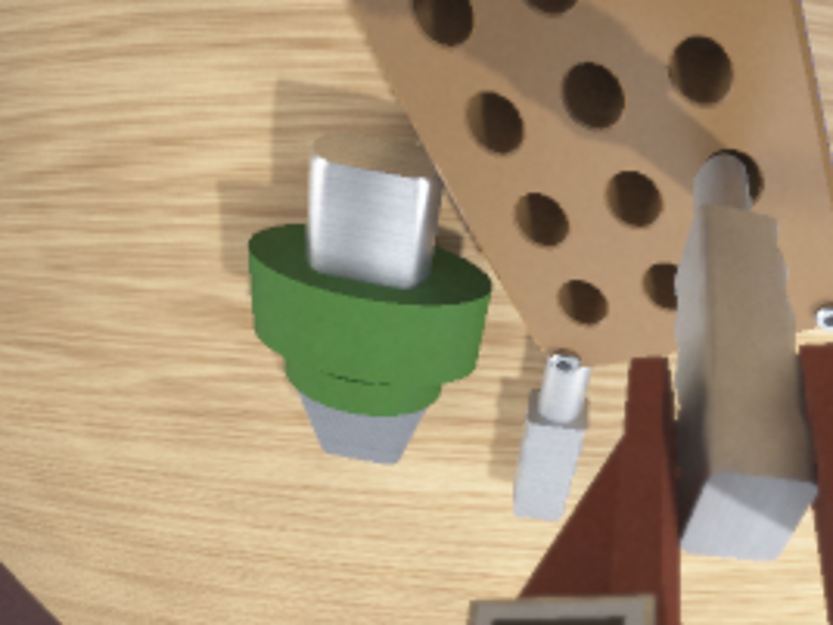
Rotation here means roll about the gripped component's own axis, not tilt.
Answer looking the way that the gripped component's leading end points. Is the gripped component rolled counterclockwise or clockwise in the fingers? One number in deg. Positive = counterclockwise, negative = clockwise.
-19
